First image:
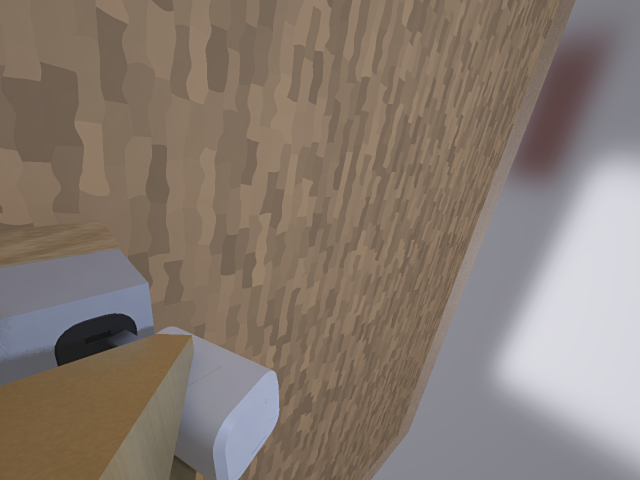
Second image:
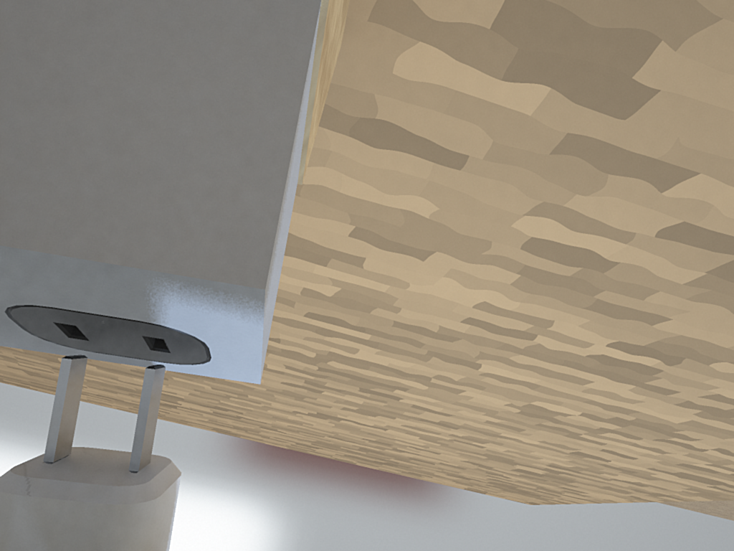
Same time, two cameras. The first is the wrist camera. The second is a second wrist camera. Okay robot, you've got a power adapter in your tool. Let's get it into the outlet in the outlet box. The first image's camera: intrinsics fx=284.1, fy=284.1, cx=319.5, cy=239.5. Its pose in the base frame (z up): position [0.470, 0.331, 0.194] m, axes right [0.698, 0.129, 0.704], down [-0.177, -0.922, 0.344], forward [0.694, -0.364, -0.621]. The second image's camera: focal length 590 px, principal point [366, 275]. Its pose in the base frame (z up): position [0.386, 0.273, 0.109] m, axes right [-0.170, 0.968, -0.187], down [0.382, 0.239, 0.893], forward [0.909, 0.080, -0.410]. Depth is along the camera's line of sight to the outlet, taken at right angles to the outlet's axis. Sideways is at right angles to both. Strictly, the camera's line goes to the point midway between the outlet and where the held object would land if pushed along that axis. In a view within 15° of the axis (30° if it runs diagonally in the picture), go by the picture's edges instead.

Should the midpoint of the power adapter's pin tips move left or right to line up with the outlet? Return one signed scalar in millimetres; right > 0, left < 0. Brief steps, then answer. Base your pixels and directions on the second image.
Tip at [116, 360], outlet at [114, 338]
Gap along the axis ≈ 2.2 mm
Pushed straight in, it lands at [120, 347]
Its miss has a component of 7.4 px right
Scale that way ≈ 6.79 px/mm
Offset = 7.4 / 6.79 = 1.1 mm
Final answer: -1.1

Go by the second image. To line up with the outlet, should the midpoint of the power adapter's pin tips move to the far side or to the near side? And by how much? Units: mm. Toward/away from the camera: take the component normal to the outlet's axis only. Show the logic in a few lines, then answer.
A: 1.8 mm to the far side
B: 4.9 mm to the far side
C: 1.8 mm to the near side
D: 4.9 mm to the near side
The second image: tip at [116, 360], outlet at [114, 338]
The first image: tip at [119, 350], outlet at [101, 352]
Let g be the gap along the axis, d the offset away from the second image's camera, and s the offset to the right in the second image
s ≈ 1.1 mm
In the second image it looks 3.3 mm out along the axis: 0.97 g + 0.24 d = 3.3
In the first image it looks 5.0 mm across the axis (right is positive): 0.93 d + 0.38 s = 5.0
Solving: g = 2.2 mm, d = 4.9 mm
Final answer: D

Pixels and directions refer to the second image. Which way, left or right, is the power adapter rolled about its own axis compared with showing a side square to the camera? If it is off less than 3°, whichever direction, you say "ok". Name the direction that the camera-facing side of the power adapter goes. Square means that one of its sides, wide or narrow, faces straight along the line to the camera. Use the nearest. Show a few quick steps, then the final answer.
Across its tip, its midline runs from [70, 355] to [161, 365]
Square to the camera, that would run from [67, 355] to [162, 365]
So it's rolled about 18° left
Final answer: left

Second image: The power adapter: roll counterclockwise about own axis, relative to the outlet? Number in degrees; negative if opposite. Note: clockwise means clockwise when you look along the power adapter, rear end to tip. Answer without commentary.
3

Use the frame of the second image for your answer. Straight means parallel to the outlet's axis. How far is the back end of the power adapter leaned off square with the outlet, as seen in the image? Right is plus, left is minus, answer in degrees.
6°

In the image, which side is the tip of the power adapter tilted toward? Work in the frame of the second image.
Left

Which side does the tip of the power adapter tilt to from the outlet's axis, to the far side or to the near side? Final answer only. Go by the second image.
near side
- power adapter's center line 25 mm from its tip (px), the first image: [164, 375]
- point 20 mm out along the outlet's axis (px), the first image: [115, 385]
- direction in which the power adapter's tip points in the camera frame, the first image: [-0.89, -0.18, 0.42]
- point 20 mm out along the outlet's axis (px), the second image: [74, 474]
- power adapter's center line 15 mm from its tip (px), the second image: [99, 456]
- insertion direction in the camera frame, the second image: [0.11, -0.91, 0.40]
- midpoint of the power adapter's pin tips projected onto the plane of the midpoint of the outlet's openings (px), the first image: [118, 346]
